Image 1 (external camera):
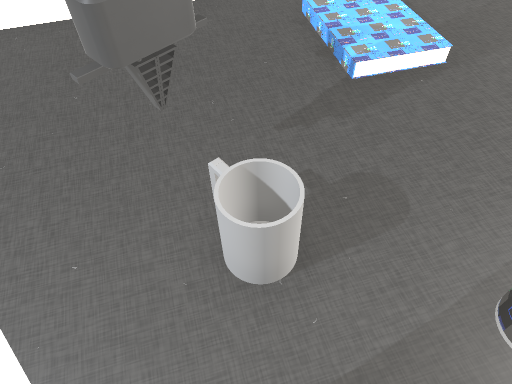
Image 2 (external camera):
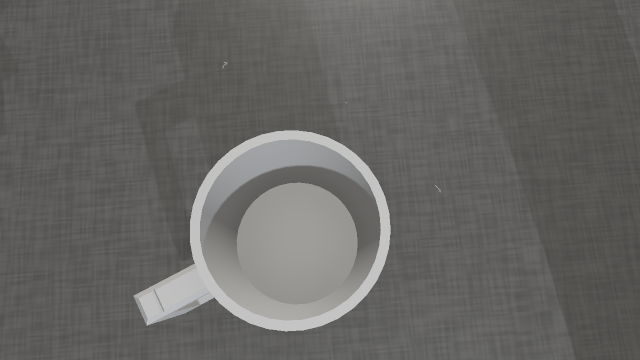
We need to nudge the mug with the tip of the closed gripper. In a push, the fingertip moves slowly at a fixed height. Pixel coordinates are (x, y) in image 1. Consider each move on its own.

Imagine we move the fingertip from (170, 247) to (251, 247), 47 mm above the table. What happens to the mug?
It slides, and turns counterclockwise by about 40° (seen from above).

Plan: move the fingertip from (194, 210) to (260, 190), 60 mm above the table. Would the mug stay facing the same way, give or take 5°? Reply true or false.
false

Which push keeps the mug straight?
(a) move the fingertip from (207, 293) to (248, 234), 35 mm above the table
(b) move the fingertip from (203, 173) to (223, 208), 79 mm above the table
(a)
